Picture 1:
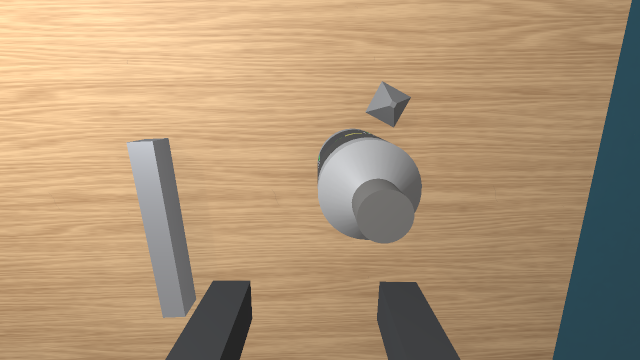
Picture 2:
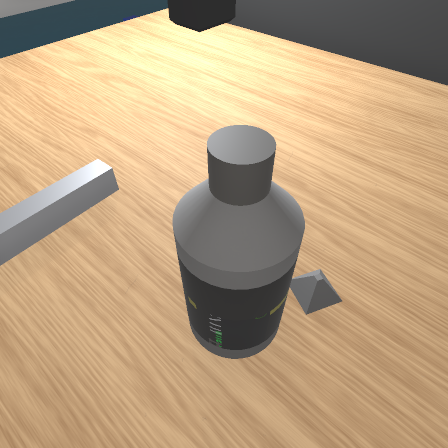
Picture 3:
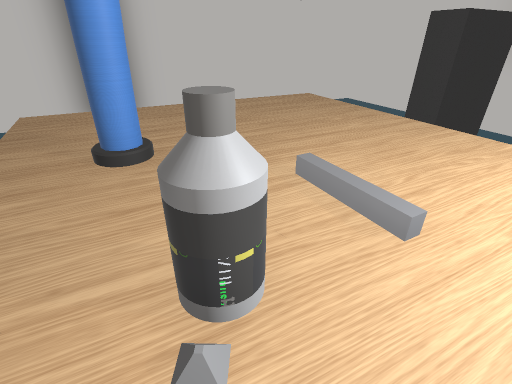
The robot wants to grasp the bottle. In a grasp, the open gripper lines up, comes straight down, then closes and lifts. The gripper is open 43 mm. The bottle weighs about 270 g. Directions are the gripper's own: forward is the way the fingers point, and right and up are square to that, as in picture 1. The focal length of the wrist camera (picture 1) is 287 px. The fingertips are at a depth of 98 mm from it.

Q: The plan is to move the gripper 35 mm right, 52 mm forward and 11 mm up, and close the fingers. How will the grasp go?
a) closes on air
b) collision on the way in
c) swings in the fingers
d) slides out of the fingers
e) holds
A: e
